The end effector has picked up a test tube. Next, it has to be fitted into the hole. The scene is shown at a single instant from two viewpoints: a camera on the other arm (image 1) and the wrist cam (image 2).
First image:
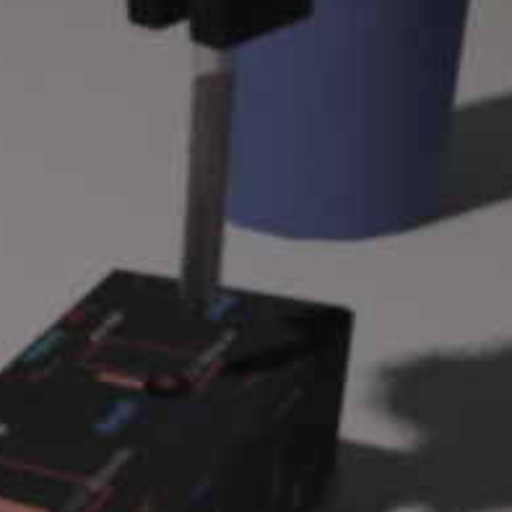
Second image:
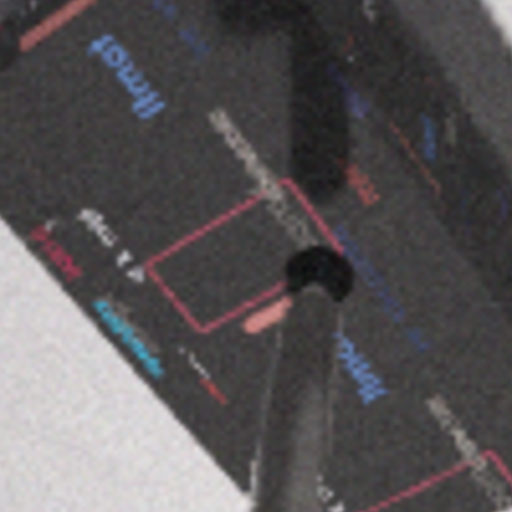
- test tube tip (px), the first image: [197, 323]
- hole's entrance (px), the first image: [169, 386]
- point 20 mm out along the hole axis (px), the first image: [174, 294]
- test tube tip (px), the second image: [315, 290]
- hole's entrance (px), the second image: [318, 277]
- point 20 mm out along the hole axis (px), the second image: [308, 350]
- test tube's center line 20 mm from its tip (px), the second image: [304, 371]
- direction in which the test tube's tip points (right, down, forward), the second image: [0.02, -0.63, 0.78]
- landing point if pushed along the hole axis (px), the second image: [322, 245]
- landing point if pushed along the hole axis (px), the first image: [192, 381]
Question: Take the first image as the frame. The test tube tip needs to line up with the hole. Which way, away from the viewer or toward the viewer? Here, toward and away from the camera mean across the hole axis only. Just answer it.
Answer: toward
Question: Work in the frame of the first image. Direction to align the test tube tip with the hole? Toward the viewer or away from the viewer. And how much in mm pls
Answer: 2.7 mm toward
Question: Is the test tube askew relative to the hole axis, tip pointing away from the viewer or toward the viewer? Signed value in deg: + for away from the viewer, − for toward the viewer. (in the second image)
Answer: 0.0
